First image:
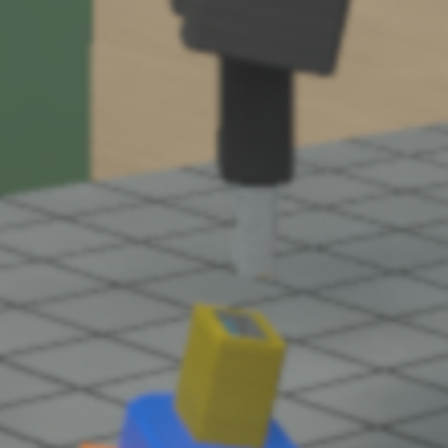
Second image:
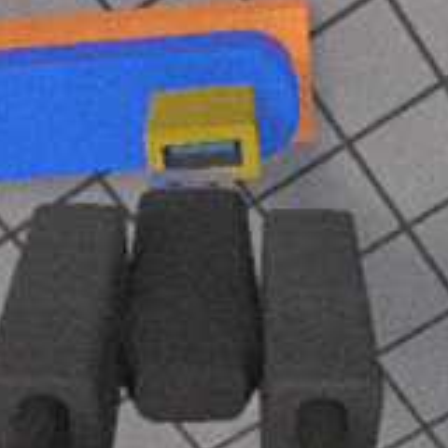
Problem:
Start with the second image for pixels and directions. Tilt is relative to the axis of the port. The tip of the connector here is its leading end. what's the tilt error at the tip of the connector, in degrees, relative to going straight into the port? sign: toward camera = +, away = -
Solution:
-11°
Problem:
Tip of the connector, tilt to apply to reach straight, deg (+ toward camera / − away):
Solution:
11°
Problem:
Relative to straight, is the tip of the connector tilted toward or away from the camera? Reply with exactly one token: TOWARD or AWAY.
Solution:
AWAY
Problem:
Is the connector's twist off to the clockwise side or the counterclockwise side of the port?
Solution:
clockwise
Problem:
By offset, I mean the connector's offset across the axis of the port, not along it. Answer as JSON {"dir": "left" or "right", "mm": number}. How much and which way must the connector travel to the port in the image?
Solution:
{"dir": "right", "mm": 1}
